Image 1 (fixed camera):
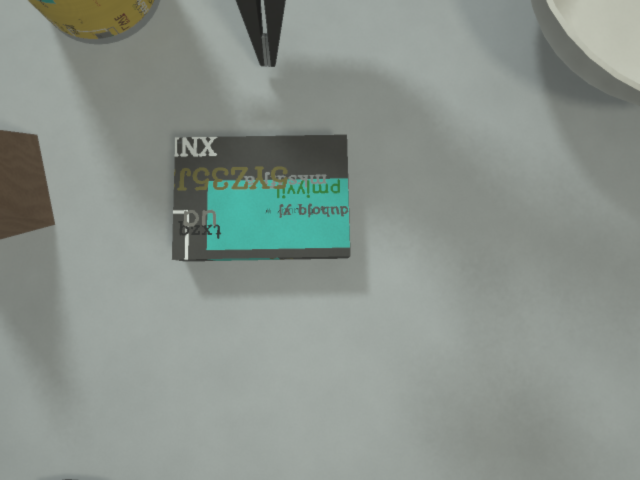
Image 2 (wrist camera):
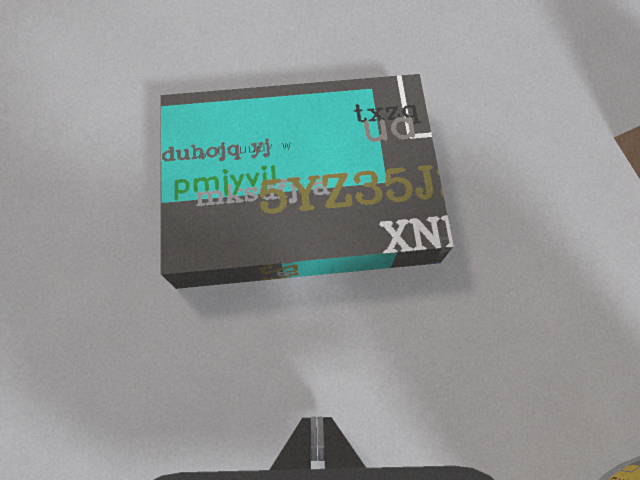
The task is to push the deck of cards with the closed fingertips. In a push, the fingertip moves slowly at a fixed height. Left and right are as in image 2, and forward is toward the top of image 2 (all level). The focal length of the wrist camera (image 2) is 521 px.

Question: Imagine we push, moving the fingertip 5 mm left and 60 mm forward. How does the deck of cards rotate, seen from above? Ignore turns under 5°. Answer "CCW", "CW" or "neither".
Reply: neither
